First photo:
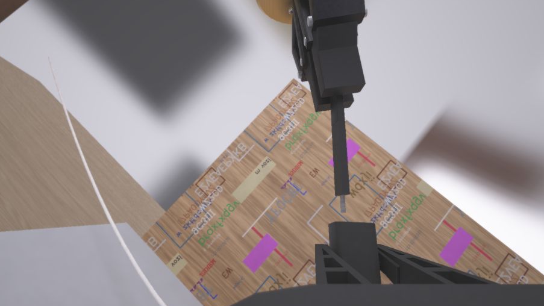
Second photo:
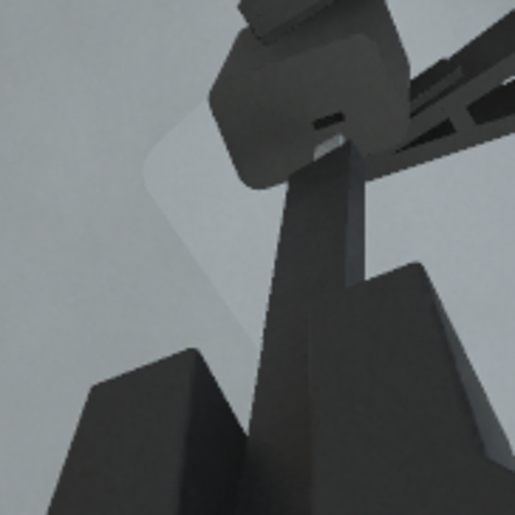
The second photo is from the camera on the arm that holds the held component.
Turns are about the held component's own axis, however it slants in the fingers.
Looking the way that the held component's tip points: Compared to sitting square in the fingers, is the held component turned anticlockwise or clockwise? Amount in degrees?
anticlockwise, 9°
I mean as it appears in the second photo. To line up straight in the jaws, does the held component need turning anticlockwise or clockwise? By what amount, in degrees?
clockwise, 9°
